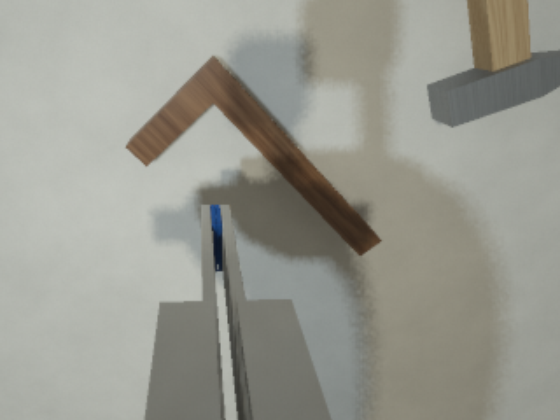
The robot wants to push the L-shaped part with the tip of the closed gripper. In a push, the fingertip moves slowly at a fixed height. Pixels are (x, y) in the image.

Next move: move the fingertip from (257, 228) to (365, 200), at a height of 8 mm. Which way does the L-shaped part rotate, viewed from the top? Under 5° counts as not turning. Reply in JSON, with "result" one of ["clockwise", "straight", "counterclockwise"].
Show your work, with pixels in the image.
In the image, it goes mostly right.
The center of mass is at (260, 152).
The push's line passes below the center of mass.
Pushing right, below the center of mass, turns it counterclockwise.
Answer: {"result": "counterclockwise"}
